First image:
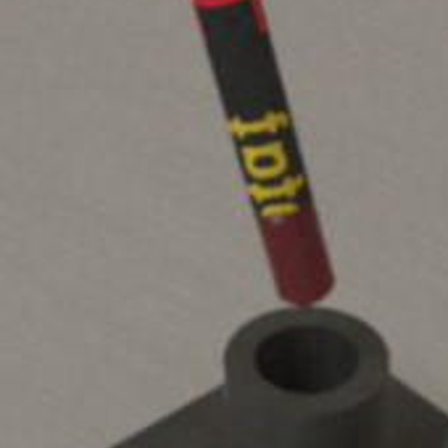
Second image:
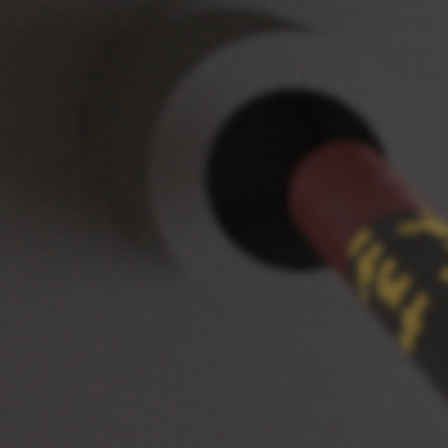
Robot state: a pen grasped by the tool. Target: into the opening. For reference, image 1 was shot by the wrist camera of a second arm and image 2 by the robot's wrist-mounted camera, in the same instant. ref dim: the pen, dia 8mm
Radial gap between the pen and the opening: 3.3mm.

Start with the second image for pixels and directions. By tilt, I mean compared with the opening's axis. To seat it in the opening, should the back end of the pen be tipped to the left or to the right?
left
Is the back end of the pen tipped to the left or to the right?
right
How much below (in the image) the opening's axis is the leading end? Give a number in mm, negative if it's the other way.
-0.8
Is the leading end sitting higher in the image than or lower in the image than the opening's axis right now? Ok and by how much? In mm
higher, 0.8 mm
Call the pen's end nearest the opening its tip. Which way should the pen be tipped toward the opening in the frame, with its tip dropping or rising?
dropping
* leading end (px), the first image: (307, 292)
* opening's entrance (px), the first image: (307, 358)
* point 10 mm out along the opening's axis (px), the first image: (307, 302)
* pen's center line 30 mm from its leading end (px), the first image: (252, 94)
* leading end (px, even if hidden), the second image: (338, 190)
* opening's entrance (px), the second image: (298, 181)
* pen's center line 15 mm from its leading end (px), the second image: (403, 263)
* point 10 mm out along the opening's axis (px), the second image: (322, 197)
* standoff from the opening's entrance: 12.6 mm
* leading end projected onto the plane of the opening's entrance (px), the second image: (307, 170)
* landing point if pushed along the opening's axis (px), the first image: (307, 364)
